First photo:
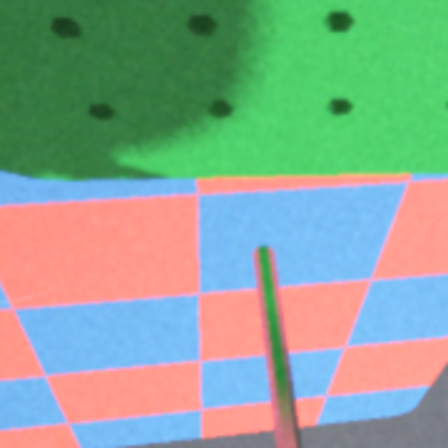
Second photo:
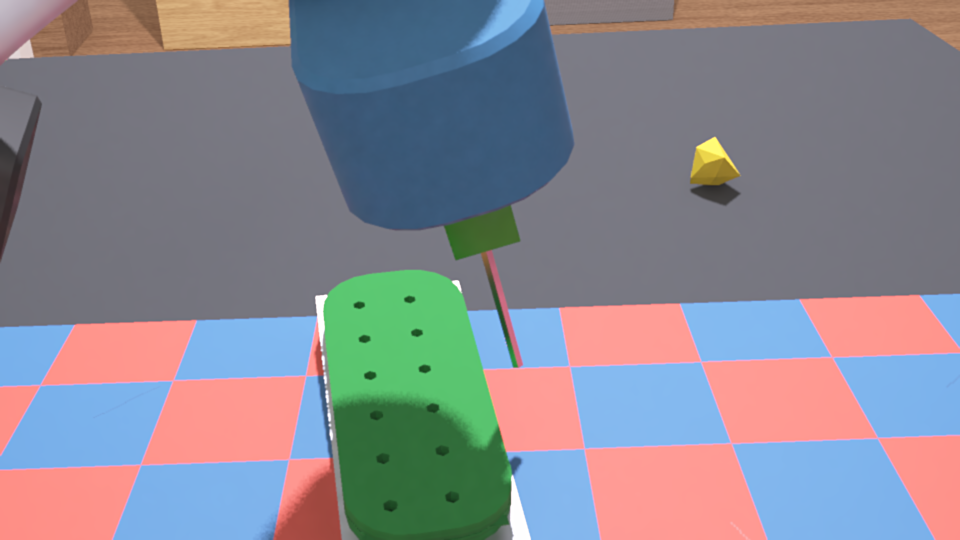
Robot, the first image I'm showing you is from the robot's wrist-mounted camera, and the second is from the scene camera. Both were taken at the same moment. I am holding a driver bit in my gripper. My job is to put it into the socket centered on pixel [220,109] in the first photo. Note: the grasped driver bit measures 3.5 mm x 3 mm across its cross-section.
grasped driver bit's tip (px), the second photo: (517, 365)
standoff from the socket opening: 8.6 mm
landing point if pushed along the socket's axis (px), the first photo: (264, 204)
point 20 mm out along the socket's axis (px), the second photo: (431, 354)

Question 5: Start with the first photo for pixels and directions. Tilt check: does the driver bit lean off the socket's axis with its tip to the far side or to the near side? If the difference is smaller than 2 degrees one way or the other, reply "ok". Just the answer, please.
far side

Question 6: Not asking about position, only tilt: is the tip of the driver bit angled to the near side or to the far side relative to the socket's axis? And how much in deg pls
14 degrees to the far side
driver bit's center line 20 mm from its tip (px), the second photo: (501, 307)
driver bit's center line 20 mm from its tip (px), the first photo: (276, 352)
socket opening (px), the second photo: (433, 407)
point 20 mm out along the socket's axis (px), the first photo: (213, 236)

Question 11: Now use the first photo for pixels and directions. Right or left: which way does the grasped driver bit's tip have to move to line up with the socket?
left

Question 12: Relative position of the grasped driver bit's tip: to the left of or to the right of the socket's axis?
right

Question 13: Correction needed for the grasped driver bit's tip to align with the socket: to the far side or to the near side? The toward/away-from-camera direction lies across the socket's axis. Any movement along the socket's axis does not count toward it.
near side

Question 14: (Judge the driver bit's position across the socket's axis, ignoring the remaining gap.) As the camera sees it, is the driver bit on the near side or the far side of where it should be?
the far side
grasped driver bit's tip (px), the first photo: (263, 250)
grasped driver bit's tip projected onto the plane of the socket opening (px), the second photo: (517, 387)
